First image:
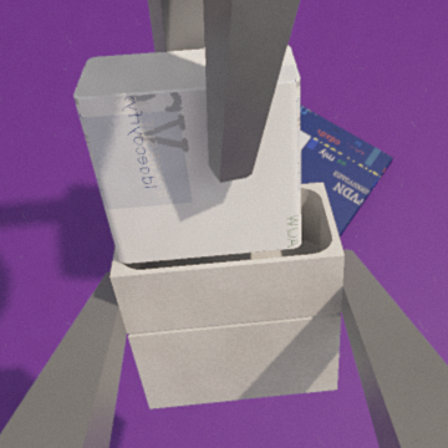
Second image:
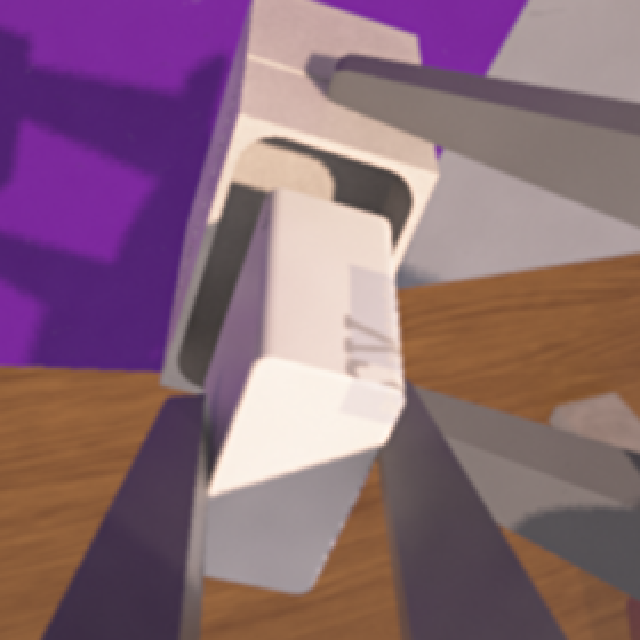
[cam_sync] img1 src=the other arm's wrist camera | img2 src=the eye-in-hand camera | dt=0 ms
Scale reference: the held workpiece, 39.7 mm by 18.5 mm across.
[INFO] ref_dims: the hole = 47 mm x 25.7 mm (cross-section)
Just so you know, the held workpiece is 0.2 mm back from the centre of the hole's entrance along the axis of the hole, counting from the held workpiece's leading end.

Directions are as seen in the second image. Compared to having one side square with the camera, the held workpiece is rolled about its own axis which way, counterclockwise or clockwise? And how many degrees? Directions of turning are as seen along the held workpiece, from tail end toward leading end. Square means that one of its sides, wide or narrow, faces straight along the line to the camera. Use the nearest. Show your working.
Across its leading end, its midline runs from (233, 293) to (349, 324)
Square to the camera, that would run from (231, 306) to (352, 312)
So it's rolled about 15° clockwise
Answer: 15 deg clockwise
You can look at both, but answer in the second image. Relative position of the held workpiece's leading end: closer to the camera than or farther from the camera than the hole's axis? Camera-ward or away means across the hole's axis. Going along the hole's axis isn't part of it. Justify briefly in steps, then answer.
The second image: leading end at (292, 309), hole at (288, 287)
The first image: leading end at (210, 230), hole at (226, 225)
Let g be the gap along the axis, d the offset away from the second image's camera, and s the offset to the right in the second image
s ≈ 0.6 mm
In the second image it looks 3.3 mm out along the axis: 0.58 g + 0.81 d = 3.3
In the first image it looks -0.8 mm out along the axis: 0.8 g - 0.14 d - 0.59 s = -0.8
Solving: g = 0.1 mm, d = 4.0 mm
Answer: farther
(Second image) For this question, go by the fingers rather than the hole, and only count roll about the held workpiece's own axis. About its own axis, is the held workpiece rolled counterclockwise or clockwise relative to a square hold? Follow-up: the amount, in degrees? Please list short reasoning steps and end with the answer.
Across its leading end, its midline runs from (233, 293) to (349, 324)
Square in the fingers, that would run from (231, 311) to (352, 307)
So it's rolled about 21° clockwise
Answer: 21 deg clockwise
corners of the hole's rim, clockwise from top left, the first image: (128, 202), (318, 186), (336, 252), (117, 272)
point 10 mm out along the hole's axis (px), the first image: (221, 189)
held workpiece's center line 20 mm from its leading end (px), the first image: (199, 154)
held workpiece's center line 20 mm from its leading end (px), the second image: (288, 395)
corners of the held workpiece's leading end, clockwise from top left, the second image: (270, 182), (394, 219), (310, 414), (202, 388)
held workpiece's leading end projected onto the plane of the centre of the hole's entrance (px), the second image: (292, 308)
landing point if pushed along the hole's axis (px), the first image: (210, 231)
